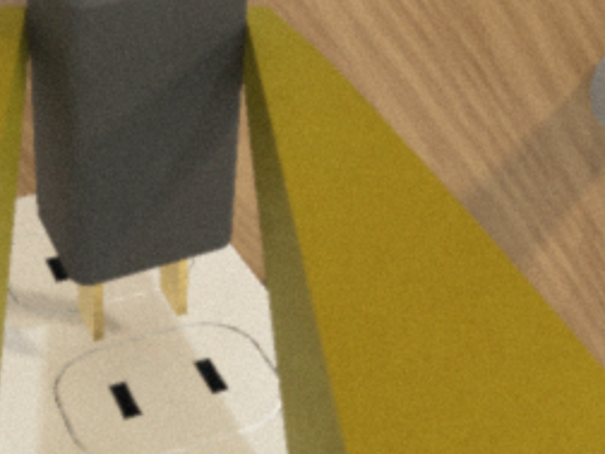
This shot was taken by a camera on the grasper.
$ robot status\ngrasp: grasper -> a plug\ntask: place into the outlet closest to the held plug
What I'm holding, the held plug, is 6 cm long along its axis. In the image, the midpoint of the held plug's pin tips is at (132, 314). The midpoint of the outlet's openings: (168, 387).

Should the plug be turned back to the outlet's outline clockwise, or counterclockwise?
clockwise

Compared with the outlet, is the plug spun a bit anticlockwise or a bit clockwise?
anticlockwise

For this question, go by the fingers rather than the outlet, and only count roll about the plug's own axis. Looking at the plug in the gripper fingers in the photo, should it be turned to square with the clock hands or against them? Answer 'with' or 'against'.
with

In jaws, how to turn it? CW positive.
+22°

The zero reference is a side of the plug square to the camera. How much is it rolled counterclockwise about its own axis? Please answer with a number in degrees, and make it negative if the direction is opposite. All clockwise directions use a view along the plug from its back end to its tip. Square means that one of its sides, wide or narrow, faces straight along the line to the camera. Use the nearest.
+23

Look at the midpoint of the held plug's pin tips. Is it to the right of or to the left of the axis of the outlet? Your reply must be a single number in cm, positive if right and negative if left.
-0.42

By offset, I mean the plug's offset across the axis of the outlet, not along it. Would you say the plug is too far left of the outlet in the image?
Yes

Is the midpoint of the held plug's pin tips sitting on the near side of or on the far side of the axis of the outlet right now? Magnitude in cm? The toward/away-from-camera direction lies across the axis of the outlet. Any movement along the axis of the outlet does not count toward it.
far side, 0.94 cm

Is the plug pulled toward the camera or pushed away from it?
pushed

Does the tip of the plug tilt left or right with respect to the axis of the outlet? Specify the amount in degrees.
left, 4°

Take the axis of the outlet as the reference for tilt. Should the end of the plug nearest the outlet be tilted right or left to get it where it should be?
right

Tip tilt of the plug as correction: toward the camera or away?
As correction, the tip should be tilted 10° toward the camera.
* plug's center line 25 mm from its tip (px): (133, 179)
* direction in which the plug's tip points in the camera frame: [0.00, 0.85, 0.53]
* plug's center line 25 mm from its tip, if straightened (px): (119, 162)
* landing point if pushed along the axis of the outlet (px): (135, 347)
